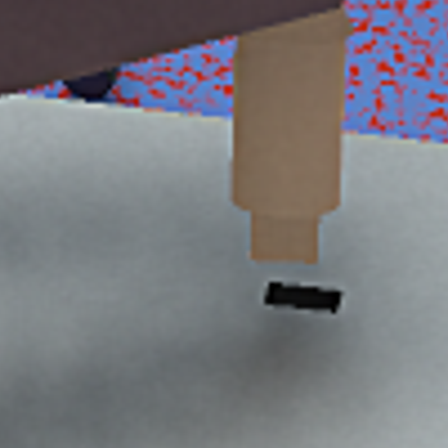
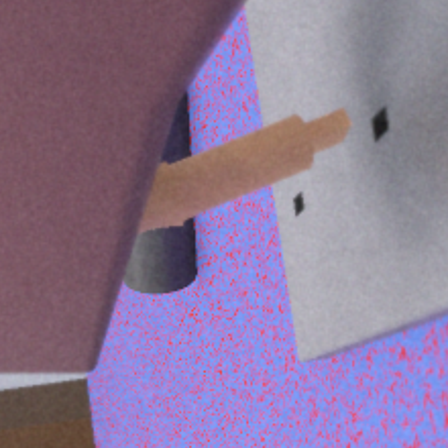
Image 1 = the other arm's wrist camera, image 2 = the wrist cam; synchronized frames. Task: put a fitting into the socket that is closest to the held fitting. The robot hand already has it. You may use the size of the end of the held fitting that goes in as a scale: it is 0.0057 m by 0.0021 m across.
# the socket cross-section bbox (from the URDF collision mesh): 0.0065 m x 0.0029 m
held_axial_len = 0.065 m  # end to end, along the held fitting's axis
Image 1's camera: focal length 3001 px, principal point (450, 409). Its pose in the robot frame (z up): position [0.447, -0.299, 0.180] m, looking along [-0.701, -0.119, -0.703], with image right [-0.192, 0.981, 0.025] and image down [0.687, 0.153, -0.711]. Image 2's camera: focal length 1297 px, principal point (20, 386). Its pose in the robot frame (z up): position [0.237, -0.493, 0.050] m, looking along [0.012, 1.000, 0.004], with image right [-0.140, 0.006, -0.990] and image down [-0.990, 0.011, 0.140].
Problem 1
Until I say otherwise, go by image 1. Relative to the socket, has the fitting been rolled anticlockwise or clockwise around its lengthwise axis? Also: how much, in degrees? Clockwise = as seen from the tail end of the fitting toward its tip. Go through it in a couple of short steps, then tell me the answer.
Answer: Across its tip, its midline runs from (250, 255) to (317, 258)
Matched to the socket, that would run from (250, 252) to (317, 260)
So it's rolled about 8° anticlockwise
Answer: Anticlockwise, 8°
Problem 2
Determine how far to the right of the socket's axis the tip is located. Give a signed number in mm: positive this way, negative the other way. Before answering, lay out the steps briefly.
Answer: Tip at (283, 256), socket at (303, 297)
Gap along the axis ≈ 4.6 mm
Pushed straight in, it lands at (284, 296)
Its miss has a component of 18.3 px to the left
Scale that way ≈ 11.67 px/mm
Offset = 18.3 / 11.67 = 1.6 mm
Answer: -1.6
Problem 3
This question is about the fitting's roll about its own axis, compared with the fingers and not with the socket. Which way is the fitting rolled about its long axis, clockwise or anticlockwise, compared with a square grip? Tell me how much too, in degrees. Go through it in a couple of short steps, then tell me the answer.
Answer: Across its tip, its midline runs from (250, 255) to (317, 258)
Square in the fingers, that would run from (250, 258) to (317, 254)
So it's rolled about 13° clockwise
Answer: Clockwise, 13°
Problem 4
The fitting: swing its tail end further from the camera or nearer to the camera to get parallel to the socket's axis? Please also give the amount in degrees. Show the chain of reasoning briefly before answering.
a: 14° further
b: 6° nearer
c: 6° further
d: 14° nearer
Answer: If it were straight, the fitting would be seen about 48° from end-on
It's seen about 62° from end-on
Its tail end leans 62 - 48 = 14° further from the camera, so its tip points nearer to the camera
Answer: d
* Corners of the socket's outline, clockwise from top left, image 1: (268, 281), (343, 290), (337, 313), (262, 304)
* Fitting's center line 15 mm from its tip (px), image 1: (288, 95)
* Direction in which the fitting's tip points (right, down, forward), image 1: [-0.06, 0.86, 0.51]
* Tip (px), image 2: (343, 124)
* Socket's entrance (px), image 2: (380, 124)
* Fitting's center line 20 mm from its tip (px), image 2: (181, 190)
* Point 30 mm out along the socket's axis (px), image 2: (122, 160)
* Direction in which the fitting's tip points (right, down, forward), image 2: [0.93, -0.38, 0.01]
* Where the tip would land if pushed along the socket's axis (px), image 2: (383, 119)
